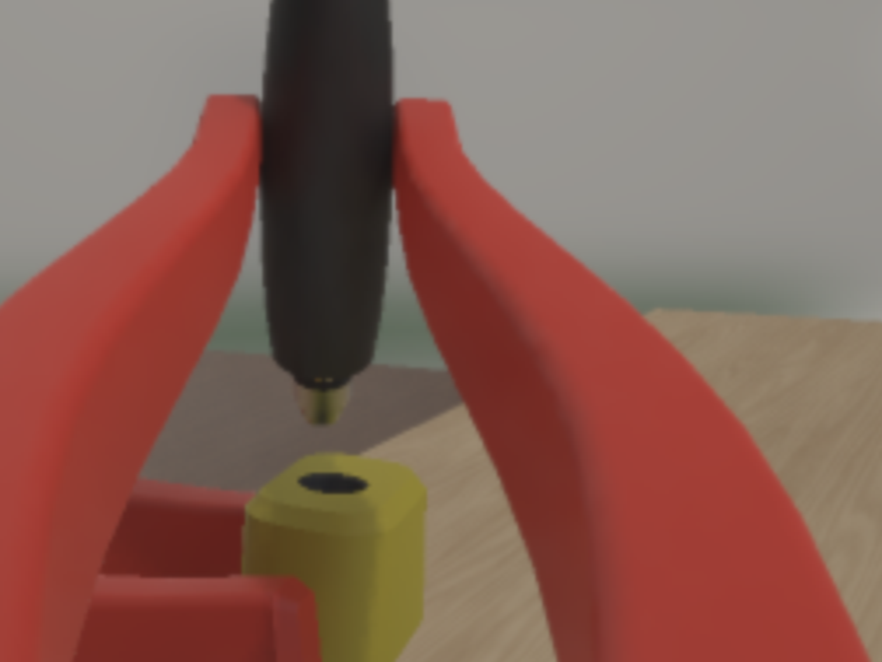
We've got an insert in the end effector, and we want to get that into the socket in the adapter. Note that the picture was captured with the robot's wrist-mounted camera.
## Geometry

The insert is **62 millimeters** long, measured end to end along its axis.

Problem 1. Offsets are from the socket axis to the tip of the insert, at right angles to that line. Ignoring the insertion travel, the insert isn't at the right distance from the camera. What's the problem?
It's too far from the camera.

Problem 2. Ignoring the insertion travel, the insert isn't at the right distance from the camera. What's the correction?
Bring it closer to the camera.

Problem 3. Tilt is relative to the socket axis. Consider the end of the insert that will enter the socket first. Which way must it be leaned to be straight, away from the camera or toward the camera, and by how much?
Toward the camera, 19°

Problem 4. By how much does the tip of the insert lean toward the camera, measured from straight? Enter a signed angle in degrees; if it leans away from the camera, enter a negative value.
-19°

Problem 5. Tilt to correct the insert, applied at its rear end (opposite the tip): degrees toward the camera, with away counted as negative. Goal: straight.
-19°

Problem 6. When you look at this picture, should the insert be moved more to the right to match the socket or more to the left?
right

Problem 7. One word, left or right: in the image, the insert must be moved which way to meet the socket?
right

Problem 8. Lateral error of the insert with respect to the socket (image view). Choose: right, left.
Left
